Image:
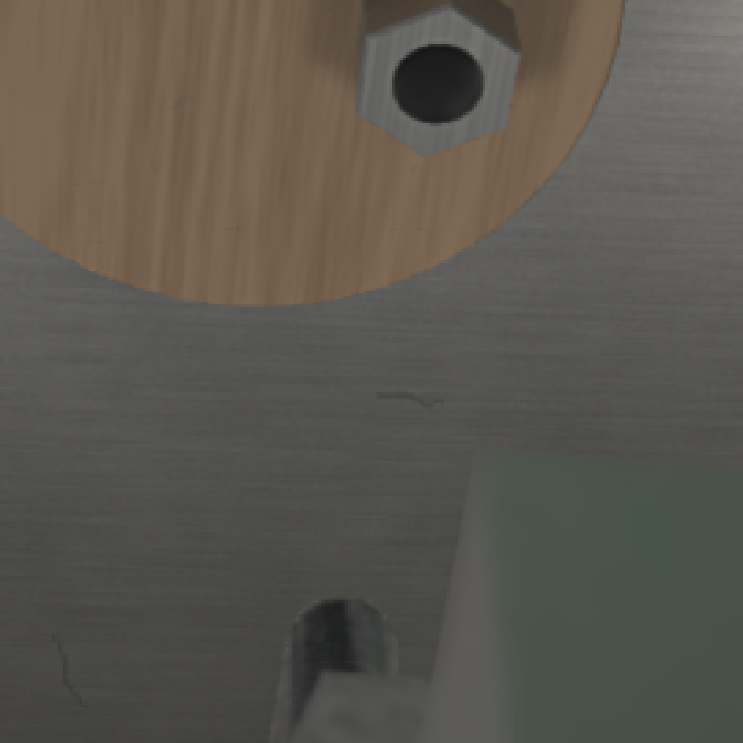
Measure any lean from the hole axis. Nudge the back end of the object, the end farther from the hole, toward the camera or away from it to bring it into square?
Away from it
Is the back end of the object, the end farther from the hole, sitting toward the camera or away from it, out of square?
Toward the camera
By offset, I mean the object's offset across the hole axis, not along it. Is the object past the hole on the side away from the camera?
Yes
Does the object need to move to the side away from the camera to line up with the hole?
No
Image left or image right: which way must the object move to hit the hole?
Image right
